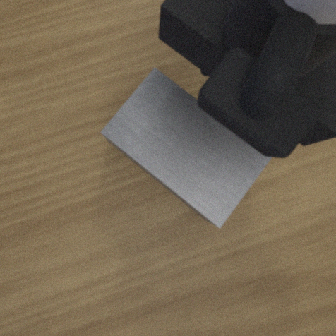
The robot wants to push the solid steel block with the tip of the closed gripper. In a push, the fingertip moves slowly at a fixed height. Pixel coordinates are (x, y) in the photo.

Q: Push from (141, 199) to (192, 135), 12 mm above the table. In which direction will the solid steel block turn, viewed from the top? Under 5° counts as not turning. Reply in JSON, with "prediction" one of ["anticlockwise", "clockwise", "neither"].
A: {"prediction": "neither"}
